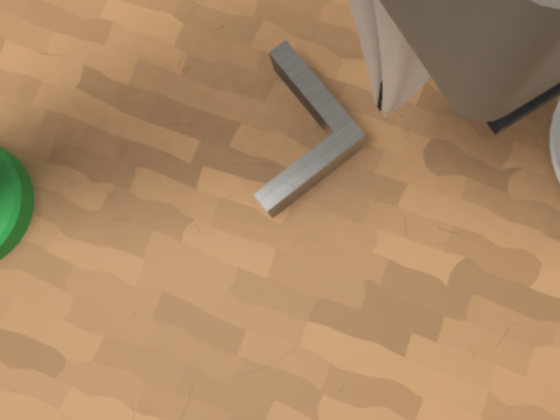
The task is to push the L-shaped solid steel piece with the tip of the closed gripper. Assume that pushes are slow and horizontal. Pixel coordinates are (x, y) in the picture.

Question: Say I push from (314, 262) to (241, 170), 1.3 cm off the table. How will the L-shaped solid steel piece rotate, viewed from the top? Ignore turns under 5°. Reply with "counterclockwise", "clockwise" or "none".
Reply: clockwise
